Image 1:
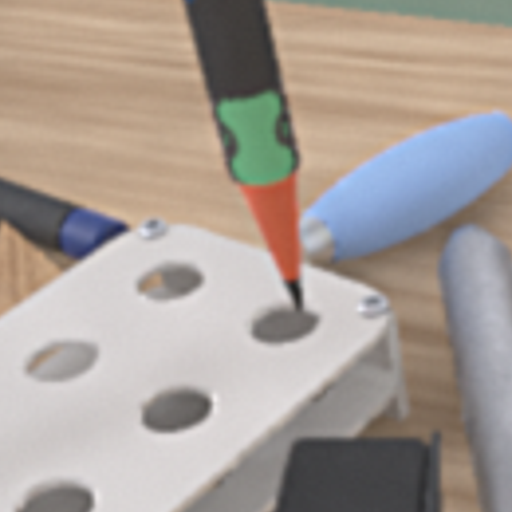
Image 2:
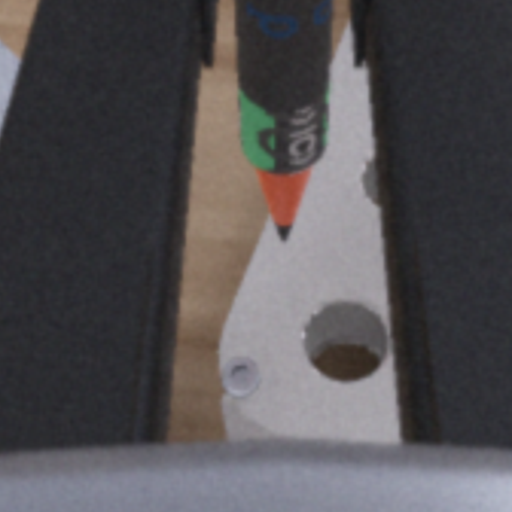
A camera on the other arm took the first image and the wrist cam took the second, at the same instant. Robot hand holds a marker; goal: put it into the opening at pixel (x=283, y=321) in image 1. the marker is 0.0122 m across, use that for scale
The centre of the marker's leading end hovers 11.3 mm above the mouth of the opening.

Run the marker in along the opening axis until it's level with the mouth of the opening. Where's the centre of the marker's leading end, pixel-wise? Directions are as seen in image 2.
[287, 274]
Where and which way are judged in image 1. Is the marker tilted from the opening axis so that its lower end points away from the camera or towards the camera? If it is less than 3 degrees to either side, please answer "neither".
neither
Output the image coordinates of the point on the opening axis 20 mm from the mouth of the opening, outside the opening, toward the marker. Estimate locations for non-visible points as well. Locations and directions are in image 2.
[344, 274]
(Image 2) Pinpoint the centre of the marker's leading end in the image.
[283, 238]
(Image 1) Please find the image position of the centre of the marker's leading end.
[299, 308]
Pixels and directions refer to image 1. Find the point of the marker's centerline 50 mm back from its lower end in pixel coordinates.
[233, 40]
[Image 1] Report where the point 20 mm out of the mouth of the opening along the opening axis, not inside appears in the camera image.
[264, 229]
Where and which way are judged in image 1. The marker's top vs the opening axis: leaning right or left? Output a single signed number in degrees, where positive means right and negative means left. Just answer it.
-2
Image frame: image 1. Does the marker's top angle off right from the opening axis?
no
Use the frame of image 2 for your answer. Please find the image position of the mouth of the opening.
[346, 337]
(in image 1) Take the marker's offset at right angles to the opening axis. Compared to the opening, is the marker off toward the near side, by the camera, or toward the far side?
Toward the near side, 13 mm.
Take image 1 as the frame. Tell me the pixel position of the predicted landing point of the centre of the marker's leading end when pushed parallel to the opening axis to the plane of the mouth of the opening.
[309, 359]
